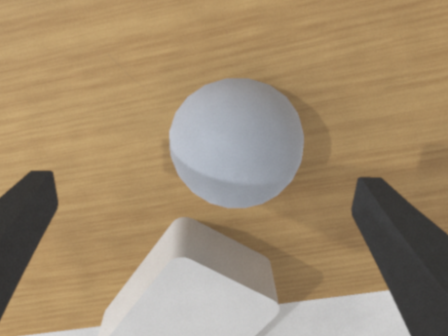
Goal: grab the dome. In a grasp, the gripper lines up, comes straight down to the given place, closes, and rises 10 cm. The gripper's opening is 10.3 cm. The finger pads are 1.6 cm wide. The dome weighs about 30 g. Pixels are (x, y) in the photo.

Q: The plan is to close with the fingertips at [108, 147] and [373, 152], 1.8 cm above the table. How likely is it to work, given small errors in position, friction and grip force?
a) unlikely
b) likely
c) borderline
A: c
